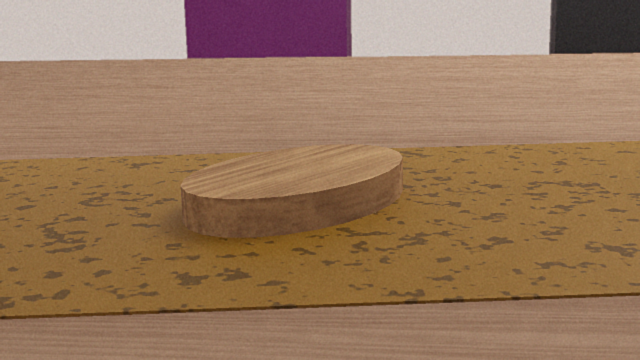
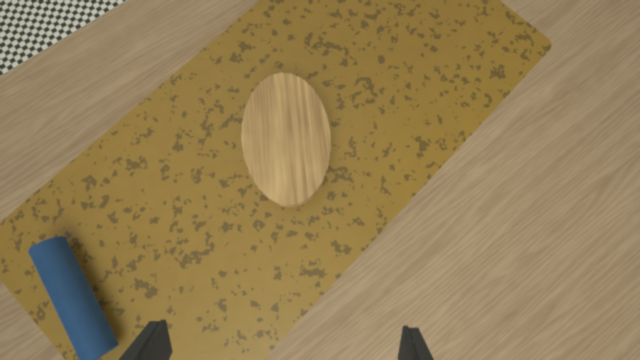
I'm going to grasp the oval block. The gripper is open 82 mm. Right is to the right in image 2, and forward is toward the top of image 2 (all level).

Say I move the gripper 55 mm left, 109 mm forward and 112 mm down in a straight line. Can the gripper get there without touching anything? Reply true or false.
true
